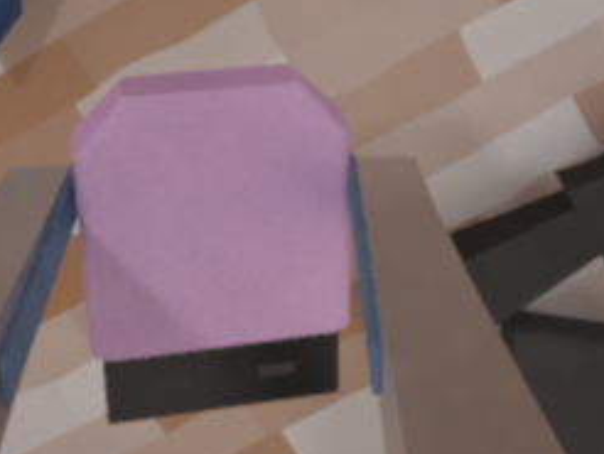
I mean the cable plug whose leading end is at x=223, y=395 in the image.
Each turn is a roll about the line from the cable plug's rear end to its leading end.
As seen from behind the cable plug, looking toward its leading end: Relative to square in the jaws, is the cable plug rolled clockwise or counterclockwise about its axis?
Counterclockwise
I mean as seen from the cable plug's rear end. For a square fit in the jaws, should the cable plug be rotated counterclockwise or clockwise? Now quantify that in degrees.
9.6° clockwise
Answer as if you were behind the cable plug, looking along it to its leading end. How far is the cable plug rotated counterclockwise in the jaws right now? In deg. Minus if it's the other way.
+9.6
